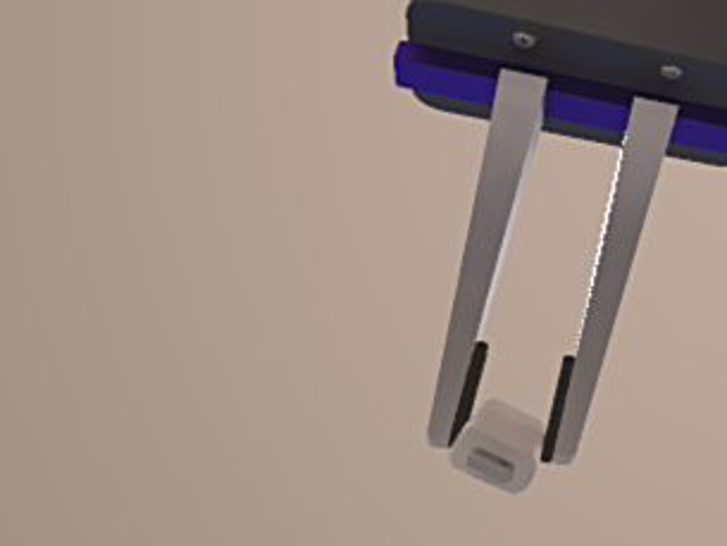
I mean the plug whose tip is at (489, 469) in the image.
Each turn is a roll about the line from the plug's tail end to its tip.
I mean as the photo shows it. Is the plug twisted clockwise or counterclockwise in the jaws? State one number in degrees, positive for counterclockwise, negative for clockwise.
-17
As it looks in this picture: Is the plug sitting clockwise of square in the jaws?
yes
